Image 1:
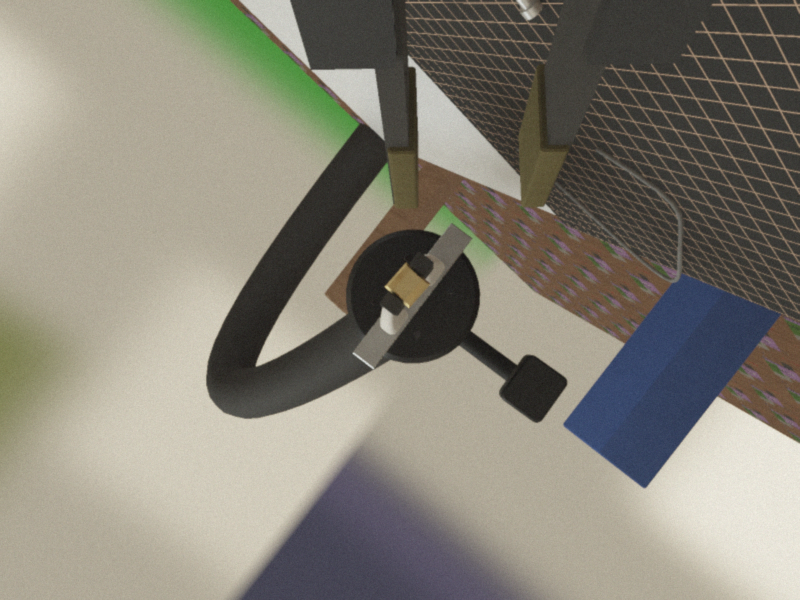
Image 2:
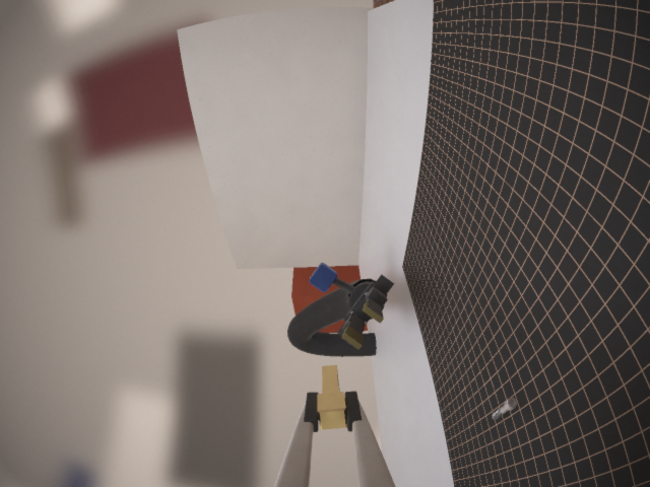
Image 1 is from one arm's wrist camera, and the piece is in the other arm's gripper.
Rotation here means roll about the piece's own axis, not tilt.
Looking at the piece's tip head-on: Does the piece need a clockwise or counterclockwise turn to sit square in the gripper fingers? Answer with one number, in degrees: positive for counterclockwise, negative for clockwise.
+4
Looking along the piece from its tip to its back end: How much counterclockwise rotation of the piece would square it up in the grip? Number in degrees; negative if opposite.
+4
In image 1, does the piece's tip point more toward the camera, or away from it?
toward
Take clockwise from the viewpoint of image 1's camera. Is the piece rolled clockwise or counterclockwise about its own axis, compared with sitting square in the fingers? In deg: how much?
clockwise, 4°
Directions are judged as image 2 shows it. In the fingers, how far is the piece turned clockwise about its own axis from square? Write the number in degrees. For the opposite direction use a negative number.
-4
